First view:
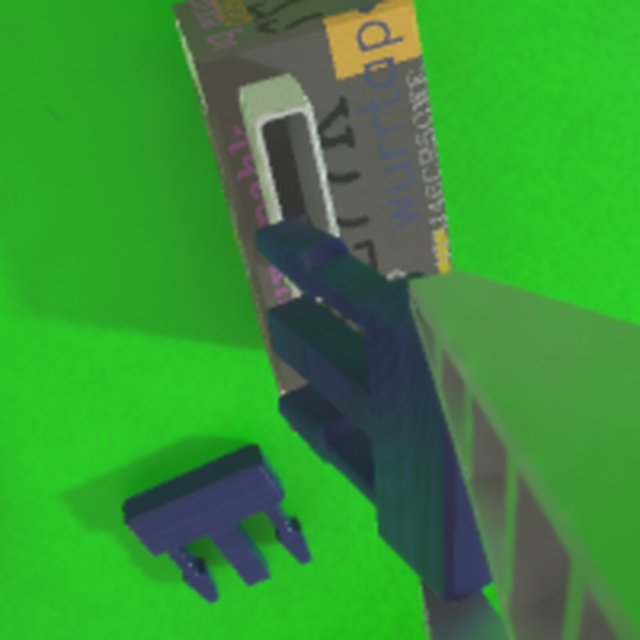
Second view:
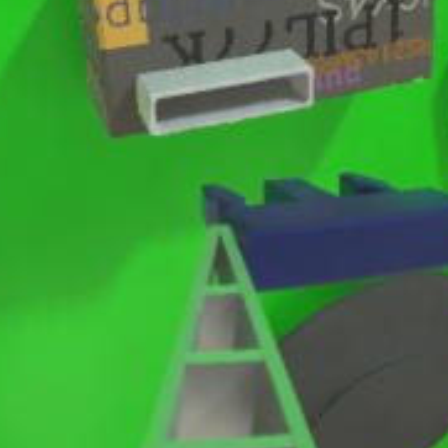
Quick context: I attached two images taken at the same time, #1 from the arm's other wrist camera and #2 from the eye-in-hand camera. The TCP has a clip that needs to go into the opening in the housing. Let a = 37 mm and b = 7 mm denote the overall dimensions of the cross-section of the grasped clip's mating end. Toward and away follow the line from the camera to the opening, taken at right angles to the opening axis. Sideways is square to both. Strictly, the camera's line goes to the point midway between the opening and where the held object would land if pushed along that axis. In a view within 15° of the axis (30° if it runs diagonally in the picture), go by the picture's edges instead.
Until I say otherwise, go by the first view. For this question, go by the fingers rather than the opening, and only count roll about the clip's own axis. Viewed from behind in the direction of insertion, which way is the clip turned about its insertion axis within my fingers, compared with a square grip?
Anticlockwise

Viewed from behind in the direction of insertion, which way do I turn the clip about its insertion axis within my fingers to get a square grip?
Clockwise

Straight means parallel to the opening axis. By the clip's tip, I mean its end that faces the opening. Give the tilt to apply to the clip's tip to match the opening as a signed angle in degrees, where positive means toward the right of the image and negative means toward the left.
+19°

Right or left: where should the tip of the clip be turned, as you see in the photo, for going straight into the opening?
right

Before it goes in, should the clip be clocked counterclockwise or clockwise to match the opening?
counterclockwise

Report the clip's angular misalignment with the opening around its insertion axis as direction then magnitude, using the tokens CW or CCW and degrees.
CW 6

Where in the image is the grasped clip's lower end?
[287, 320]

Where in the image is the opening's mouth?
[304, 211]

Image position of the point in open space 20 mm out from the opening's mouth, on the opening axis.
[333, 273]

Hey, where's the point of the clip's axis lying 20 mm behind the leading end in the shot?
[361, 381]

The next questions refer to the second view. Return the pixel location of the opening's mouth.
[234, 101]

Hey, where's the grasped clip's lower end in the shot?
[280, 195]

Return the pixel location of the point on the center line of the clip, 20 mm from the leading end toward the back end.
[314, 214]

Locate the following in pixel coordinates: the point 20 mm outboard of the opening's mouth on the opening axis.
[265, 136]

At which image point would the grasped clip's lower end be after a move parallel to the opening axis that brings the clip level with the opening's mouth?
[235, 137]

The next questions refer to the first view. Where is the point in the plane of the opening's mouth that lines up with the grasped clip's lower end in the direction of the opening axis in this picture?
[252, 225]
